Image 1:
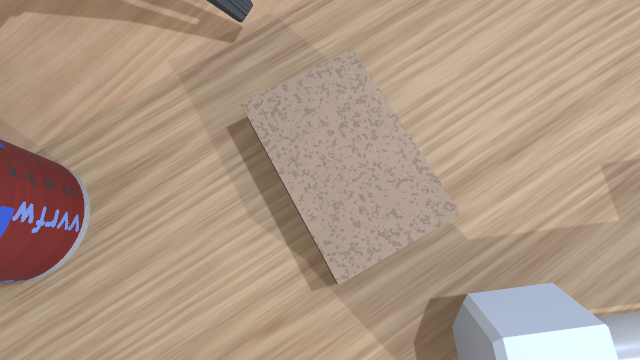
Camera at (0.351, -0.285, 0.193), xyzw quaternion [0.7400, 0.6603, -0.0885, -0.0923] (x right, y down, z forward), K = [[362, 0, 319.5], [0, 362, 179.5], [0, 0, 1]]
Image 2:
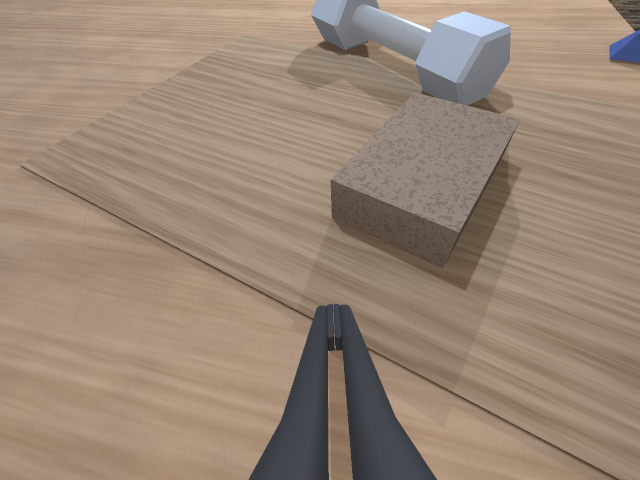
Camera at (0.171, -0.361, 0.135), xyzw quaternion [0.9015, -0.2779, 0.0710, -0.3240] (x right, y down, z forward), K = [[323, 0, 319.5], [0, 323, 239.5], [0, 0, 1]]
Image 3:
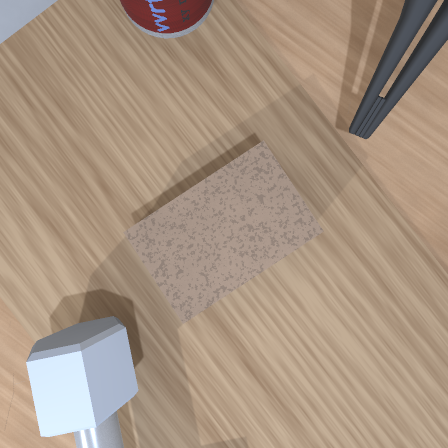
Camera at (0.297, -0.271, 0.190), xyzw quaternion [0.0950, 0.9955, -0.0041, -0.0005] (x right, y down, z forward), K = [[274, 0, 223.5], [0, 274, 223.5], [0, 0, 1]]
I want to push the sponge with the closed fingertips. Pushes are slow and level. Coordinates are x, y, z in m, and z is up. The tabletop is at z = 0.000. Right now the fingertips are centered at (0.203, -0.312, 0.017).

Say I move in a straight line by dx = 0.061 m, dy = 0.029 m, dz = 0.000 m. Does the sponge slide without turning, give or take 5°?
Yes.

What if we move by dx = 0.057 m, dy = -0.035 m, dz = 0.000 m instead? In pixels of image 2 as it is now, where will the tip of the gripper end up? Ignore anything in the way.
(504, 302)

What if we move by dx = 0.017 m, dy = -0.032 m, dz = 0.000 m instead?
(422, 353)

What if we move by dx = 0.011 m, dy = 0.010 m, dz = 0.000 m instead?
(341, 278)
